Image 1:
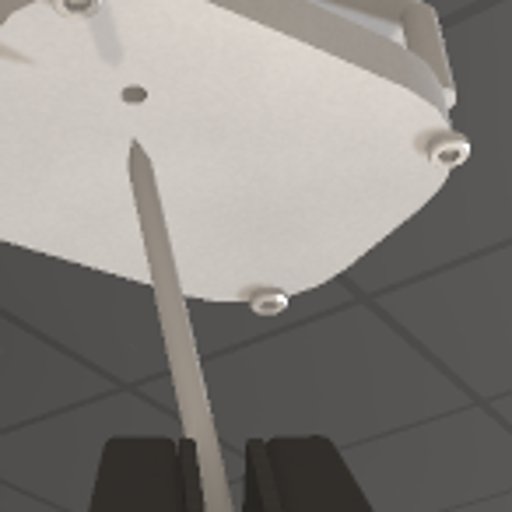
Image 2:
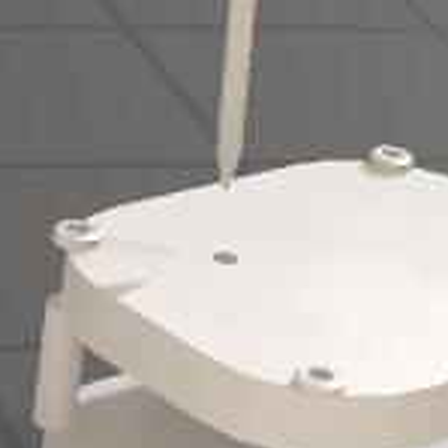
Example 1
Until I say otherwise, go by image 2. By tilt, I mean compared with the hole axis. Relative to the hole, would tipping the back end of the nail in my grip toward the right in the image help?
Yes

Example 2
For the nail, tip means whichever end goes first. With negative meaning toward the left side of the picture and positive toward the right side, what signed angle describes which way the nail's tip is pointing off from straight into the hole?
+4.3°

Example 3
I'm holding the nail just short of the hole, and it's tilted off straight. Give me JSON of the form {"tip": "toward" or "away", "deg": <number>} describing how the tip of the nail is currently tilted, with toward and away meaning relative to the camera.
{"tip": "toward", "deg": 10.2}

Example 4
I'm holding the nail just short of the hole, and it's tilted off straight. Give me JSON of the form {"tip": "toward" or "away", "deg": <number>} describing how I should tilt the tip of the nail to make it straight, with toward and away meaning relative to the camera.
{"tip": "away", "deg": 10.2}

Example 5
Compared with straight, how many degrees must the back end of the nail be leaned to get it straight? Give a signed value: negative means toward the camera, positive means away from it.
-10.2°

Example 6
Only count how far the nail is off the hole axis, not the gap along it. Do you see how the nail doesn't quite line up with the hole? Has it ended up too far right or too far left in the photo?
It's ended up too far left.

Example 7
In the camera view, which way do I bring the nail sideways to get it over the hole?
To the right

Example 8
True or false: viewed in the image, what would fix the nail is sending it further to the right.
True
